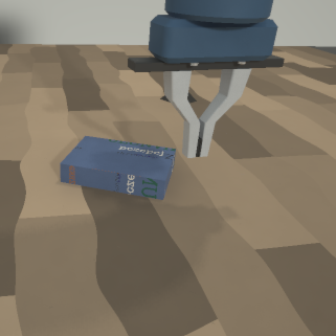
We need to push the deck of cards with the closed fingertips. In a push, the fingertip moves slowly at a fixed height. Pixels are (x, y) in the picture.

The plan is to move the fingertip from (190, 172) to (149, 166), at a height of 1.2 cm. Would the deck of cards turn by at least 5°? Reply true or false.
false
